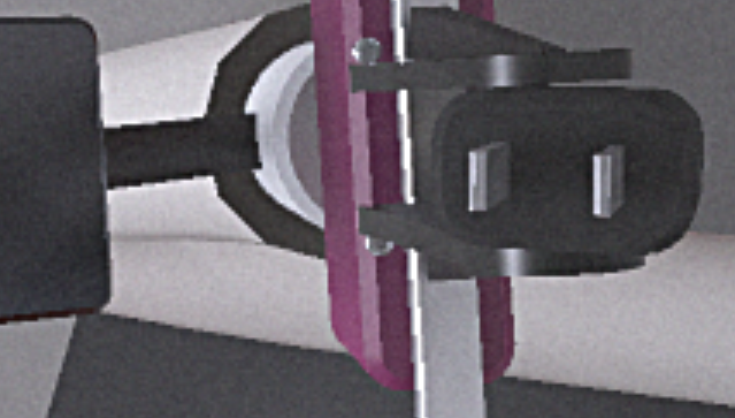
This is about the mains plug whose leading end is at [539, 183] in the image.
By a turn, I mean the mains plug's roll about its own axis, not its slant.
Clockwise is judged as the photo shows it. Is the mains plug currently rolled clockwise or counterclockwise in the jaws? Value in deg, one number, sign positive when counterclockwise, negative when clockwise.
-5
